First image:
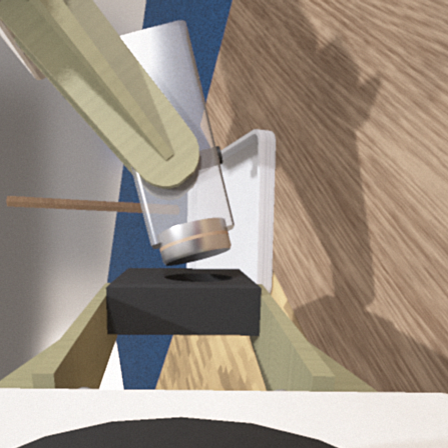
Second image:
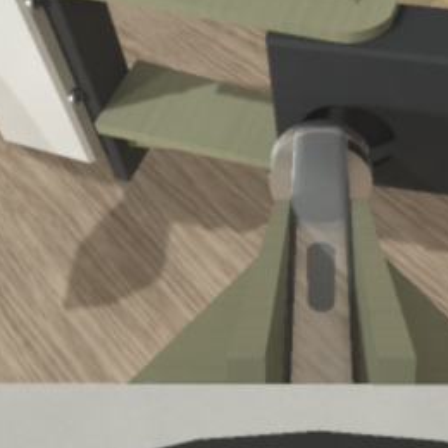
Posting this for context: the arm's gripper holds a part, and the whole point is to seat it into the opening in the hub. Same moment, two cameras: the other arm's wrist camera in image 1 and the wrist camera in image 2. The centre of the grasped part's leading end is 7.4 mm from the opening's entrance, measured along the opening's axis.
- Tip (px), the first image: (198, 257)
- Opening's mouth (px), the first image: (198, 277)
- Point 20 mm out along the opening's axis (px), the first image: (199, 218)
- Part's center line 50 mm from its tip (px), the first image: (162, 113)
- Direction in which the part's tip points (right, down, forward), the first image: [0.24, 0.97, -0.03]
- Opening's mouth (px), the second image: (347, 138)
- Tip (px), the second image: (320, 158)
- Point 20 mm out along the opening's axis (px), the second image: (332, 205)
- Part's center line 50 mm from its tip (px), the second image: (321, 322)
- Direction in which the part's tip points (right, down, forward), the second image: [0.02, -0.66, 0.75]
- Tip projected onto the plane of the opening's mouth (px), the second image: (326, 134)
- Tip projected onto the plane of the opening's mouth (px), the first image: (197, 279)
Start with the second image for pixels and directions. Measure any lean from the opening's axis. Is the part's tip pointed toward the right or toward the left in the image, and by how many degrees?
Toward the left, 9°
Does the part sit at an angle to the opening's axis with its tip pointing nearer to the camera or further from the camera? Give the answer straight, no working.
Further
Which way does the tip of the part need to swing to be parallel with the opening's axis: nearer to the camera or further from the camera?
Nearer
